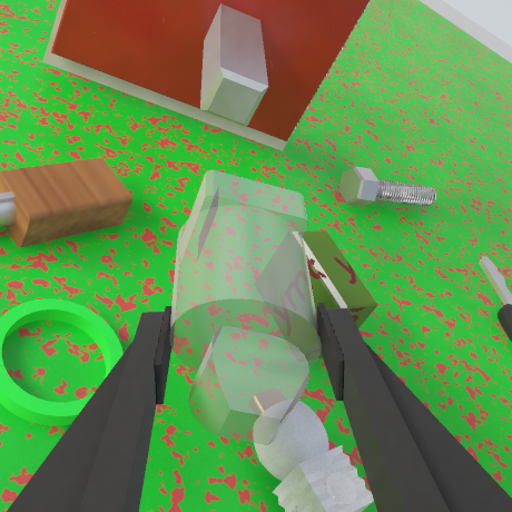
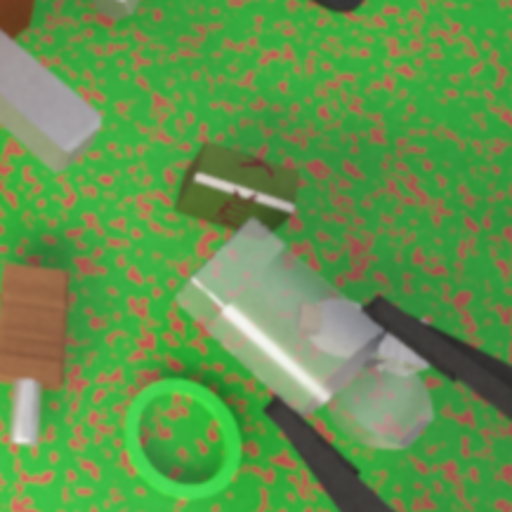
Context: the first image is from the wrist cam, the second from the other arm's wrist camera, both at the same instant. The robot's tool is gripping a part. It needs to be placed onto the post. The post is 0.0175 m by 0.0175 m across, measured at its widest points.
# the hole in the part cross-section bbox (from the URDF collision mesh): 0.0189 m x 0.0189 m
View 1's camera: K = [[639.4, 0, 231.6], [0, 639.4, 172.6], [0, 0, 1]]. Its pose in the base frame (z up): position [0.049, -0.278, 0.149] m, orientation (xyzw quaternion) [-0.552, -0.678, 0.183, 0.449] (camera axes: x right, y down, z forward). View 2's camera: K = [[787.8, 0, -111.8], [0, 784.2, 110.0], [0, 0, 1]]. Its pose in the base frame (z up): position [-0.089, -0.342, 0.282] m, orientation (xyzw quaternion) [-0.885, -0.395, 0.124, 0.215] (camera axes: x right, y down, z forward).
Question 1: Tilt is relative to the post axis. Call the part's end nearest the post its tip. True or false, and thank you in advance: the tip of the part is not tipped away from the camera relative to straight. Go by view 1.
False

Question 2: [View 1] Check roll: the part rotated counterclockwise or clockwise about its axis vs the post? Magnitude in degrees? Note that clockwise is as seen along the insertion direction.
counterclockwise, 6°

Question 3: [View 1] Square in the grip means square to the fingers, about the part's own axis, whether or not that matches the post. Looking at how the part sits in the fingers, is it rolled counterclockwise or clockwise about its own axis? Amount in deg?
clockwise, 18°

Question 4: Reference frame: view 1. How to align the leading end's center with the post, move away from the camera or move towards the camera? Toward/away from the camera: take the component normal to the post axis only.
towards

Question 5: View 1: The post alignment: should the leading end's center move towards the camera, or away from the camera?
towards

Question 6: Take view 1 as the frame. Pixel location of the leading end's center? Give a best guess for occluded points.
(240, 220)

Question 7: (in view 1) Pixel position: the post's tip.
(234, 101)

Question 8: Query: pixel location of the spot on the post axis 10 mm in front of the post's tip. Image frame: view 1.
(234, 116)

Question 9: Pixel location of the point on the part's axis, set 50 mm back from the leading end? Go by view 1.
(246, 362)

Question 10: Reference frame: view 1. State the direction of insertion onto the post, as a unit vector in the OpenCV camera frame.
[-0.01, -0.58, 0.81]

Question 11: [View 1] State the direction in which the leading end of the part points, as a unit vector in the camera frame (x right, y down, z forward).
[-0.02, -0.55, 0.84]

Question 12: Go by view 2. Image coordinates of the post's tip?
(81, 148)

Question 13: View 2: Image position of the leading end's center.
(211, 259)

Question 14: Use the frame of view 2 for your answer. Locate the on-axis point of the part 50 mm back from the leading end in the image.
(359, 387)

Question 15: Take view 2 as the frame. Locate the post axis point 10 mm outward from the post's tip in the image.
(105, 169)

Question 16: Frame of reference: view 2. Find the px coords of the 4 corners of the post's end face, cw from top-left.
(70, 152), (100, 126), (92, 145), (64, 170)

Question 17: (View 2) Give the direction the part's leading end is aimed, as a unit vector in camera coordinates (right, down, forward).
[-0.64, -0.63, 0.43]

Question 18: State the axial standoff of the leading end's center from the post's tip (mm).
50 mm

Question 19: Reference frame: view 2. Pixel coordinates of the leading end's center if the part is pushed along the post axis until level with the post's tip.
(87, 150)

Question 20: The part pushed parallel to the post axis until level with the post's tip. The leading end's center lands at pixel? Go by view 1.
(237, 126)
